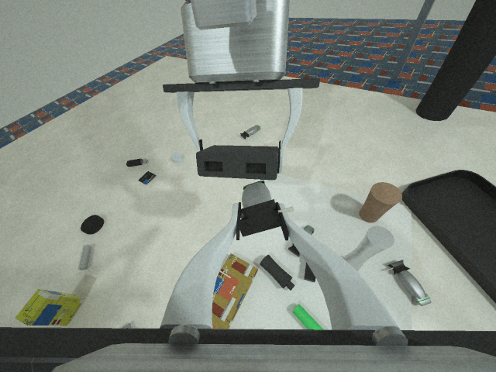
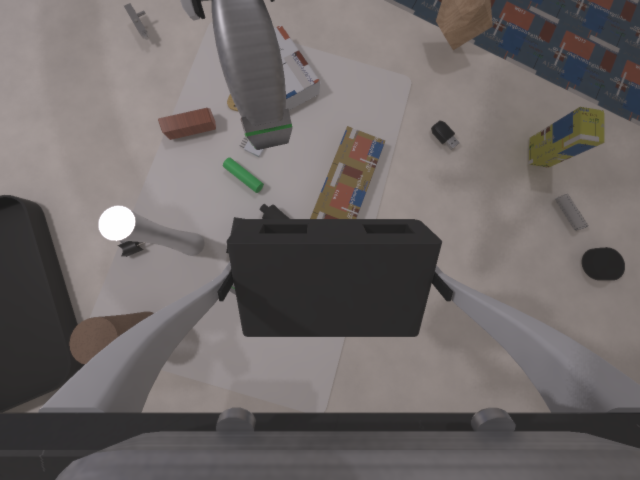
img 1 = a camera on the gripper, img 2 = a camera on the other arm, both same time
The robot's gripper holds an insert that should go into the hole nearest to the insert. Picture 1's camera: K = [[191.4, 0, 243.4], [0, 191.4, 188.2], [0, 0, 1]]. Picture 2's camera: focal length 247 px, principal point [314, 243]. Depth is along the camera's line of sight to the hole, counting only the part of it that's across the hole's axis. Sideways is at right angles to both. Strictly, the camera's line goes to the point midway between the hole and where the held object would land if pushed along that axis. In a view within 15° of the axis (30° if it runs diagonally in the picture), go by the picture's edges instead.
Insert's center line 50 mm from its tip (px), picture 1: [259, 220]
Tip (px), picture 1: [254, 185]
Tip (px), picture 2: [271, 146]
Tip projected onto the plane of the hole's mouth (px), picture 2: [277, 222]
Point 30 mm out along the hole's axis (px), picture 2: [279, 142]

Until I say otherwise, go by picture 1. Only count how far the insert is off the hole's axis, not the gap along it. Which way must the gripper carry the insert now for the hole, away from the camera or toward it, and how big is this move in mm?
Toward the camera, 3.8 mm.

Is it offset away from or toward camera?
Away
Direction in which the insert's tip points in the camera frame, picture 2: [0.18, 0.88, 0.44]
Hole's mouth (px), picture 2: [284, 228]
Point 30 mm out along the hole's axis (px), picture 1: [250, 179]

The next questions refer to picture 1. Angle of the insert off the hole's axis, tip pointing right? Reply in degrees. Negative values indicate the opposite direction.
-10

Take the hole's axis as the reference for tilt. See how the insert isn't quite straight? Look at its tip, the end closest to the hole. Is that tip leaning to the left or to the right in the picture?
Left
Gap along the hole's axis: 28.1 mm
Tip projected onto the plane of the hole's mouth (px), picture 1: [259, 175]

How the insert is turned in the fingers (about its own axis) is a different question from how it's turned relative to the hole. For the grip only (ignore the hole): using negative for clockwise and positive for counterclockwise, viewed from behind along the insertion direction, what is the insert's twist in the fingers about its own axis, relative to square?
18°

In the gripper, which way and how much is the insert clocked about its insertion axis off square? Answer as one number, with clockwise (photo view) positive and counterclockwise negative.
-18°
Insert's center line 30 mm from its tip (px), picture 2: [245, 38]

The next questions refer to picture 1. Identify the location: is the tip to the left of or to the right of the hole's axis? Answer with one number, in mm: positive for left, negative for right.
-5.4

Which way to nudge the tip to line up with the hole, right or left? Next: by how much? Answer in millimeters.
Left, 5.4 mm

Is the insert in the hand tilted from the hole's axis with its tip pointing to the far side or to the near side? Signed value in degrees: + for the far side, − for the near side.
4

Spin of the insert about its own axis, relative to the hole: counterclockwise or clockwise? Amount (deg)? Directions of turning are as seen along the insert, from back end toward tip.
Counterclockwise, 18 deg

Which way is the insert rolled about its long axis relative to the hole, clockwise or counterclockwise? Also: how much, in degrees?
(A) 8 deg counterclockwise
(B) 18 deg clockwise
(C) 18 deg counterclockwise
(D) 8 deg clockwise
C
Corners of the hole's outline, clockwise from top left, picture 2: [264, 223], [307, 223], [306, 233], [259, 233]
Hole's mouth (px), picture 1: [255, 168]
